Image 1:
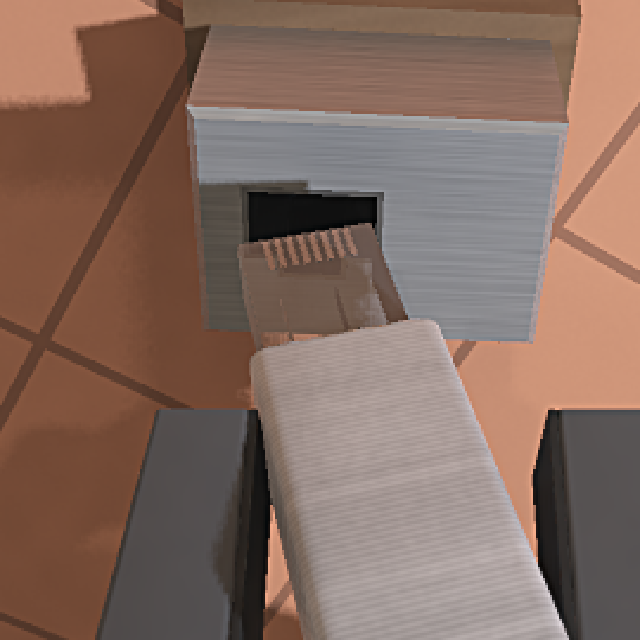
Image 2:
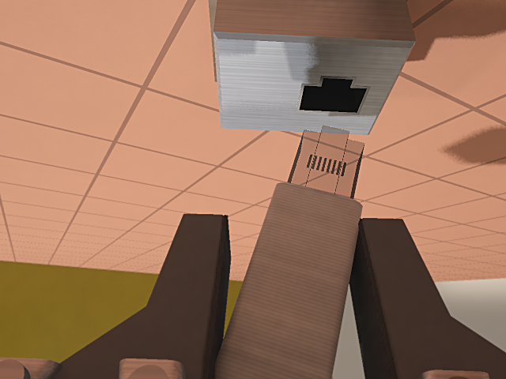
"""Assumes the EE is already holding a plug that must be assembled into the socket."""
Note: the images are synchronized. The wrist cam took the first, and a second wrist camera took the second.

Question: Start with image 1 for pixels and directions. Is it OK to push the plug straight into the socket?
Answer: Not yet. Tilt the plug's rear end 16° to the left and 3° nearer to the camera, pivoting on its tip. Roll it 3° clockwise, as seen from its rear end. Shift the plug 2.9 mm further from the camera. Then push it straight in.

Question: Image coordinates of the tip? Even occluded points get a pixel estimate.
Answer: [305, 260]

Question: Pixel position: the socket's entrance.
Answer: [312, 225]

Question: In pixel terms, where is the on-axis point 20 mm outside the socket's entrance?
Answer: [296, 366]

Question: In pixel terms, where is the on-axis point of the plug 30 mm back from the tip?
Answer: [395, 542]

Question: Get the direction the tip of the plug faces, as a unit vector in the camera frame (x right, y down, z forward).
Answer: [-0.27, -0.66, 0.70]

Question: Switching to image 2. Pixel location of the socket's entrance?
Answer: [331, 99]

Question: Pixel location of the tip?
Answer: [331, 146]

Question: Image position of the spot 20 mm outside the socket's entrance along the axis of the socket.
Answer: [339, 186]

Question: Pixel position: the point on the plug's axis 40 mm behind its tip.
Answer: [277, 354]

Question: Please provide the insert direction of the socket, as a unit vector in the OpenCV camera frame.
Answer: [0.03, -0.88, 0.47]

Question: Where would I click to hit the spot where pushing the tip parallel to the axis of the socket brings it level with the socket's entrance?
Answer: [328, 109]

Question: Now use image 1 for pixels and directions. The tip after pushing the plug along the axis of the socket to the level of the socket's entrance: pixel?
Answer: [312, 200]
